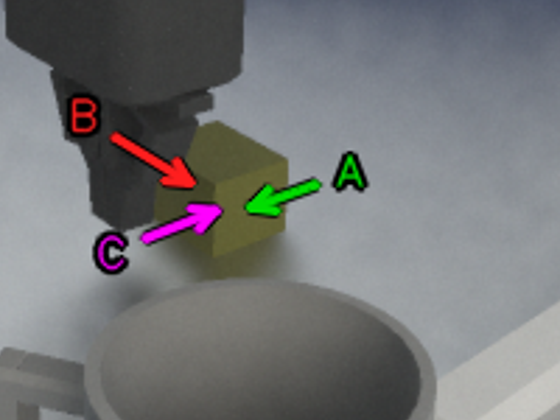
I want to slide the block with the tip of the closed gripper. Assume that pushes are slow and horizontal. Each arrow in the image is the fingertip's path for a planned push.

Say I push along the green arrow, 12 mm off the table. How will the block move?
It slides, and turns clockwise by about 20° (seen from above).
